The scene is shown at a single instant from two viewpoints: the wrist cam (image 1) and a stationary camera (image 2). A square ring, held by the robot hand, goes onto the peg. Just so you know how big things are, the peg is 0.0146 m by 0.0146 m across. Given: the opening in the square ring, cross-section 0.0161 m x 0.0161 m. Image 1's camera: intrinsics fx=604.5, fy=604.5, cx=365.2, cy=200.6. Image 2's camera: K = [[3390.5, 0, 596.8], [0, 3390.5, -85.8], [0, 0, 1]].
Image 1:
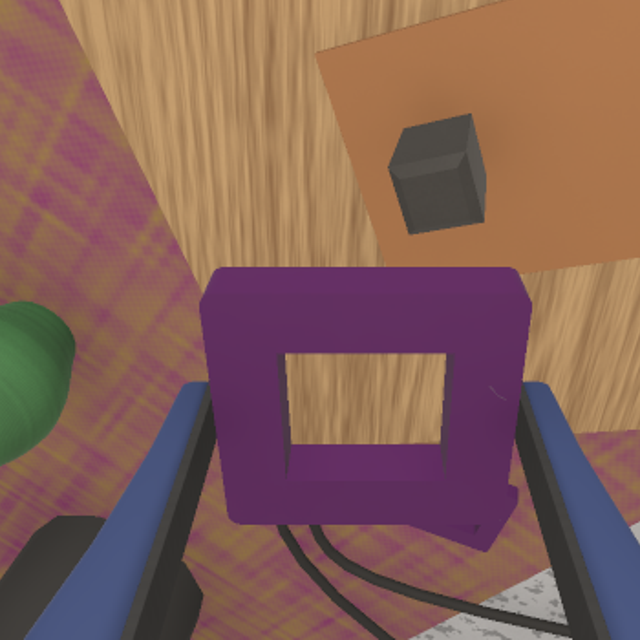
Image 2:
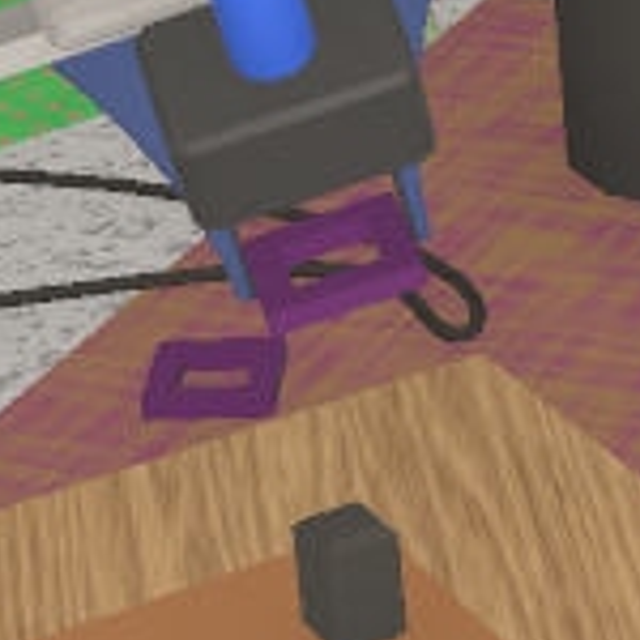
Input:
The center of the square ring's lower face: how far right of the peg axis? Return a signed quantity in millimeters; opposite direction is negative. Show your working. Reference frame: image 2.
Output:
Leading end at (337, 273), peg at (344, 520)
Gap along the axis ≈ 52.4 mm
Pushed straight on, it lands at (361, 531)
Its miss has a component of 16.0 px right
Scale that way ≈ 5.46 px/mm
Offset = 16.0 / 5.46 = 2.9 mm
So: +2.9
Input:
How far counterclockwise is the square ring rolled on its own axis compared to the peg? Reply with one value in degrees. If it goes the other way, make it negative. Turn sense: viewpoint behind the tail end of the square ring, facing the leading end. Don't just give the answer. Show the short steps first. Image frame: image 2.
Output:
Across its leading end, its midline runs from (259, 300) to (414, 247)
Matched to the peg, that would run from (266, 310) to (406, 237)
So it's rolled about 17° clockwise
So: -17
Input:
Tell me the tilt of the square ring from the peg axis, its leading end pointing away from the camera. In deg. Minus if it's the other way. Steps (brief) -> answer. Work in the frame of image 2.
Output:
If it were straight, the square ring would be seen about 64° from end-on
It's seen about 61° from end-on
Its tail end leans 64 - 61 = 3° toward the camera, so its leading end points away from the camera
So: +3
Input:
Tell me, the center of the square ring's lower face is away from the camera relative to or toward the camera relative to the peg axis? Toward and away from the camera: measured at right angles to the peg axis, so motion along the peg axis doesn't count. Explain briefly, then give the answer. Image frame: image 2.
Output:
Image 2: leading end at (337, 273), peg at (344, 520)
Image 1: leading end at (365, 386), peg at (435, 199)
Let g be the gap along the axis, d the offset away from image 2's camera, and s the offset to the right in image 2
s ≈ 2.9 mm
In image 2 it looks 43.2 mm out along the axis: 0.87 g + 0.5 d = 43.2
In image 1 it looks 20.3 mm out along the axis: 0.46 g + 0.89 d + 0.01 s = 20.3
Solving: g = 52.0 mm, d = -4.1 mm
So: toward
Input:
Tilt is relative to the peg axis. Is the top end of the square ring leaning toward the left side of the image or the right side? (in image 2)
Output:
Left side
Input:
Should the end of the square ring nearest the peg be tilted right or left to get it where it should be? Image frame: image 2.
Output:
left
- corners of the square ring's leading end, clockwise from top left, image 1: (210, 265), (521, 265), (493, 486), (237, 486)
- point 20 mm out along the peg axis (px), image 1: (422, 259)
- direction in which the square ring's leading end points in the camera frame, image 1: [0.00, -0.42, 0.91]
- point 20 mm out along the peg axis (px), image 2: (335, 424)
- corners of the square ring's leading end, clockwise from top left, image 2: (247, 263), (399, 211), (430, 285), (272, 339)
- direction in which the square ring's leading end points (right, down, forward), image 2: [0.24, 0.88, 0.42]
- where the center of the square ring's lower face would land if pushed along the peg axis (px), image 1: (423, 175)
